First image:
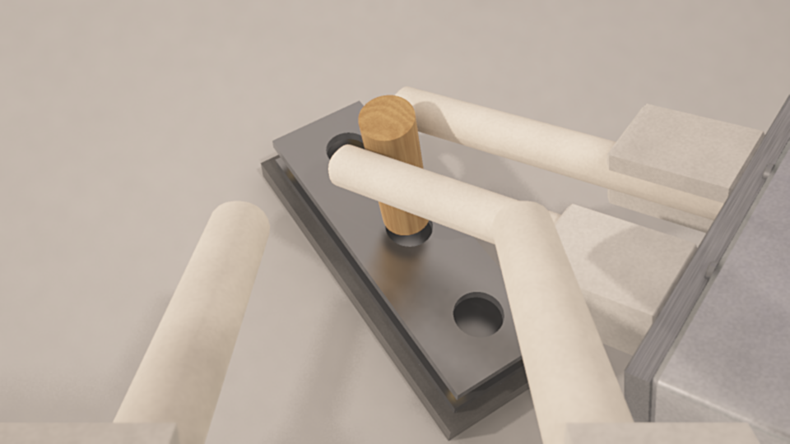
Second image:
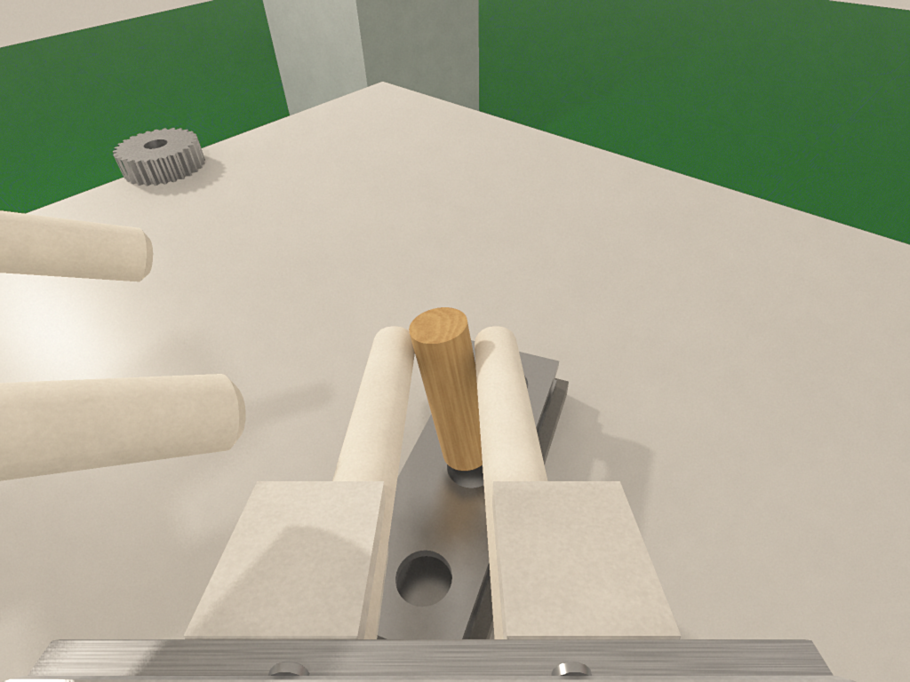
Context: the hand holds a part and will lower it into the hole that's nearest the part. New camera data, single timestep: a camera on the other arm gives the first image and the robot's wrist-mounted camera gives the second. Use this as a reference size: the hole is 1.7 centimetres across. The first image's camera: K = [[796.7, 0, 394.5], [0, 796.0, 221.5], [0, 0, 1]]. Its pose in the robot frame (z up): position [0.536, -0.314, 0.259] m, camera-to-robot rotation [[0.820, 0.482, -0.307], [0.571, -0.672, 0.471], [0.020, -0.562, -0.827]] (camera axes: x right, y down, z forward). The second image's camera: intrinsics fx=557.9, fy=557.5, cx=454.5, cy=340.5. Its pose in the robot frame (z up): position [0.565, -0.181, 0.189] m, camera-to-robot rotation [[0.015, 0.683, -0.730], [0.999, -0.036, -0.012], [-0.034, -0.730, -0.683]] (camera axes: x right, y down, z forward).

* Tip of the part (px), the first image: [406, 214]
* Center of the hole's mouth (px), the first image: [409, 226]
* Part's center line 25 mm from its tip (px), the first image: [398, 174]
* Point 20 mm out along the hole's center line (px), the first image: [411, 193]
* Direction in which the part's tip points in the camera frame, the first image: [0.12, 0.51, 0.85]
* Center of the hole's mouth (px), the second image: [471, 466]
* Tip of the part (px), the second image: [467, 450]
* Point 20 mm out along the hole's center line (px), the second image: [470, 430]
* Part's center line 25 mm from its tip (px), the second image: [455, 398]
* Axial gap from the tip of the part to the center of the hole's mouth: 8 mm
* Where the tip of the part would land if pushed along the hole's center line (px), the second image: [467, 465]
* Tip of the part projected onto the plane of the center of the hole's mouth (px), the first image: [405, 227]
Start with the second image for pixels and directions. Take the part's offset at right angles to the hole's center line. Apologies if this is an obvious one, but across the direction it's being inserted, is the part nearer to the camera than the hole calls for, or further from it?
further
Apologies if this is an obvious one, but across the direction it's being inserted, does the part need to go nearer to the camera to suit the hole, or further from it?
nearer
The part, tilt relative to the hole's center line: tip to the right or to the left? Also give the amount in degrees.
7° right
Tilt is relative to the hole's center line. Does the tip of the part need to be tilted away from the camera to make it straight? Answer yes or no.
yes
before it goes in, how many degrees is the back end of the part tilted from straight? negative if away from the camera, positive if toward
-4°
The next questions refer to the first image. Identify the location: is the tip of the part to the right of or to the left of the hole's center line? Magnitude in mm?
1 mm left
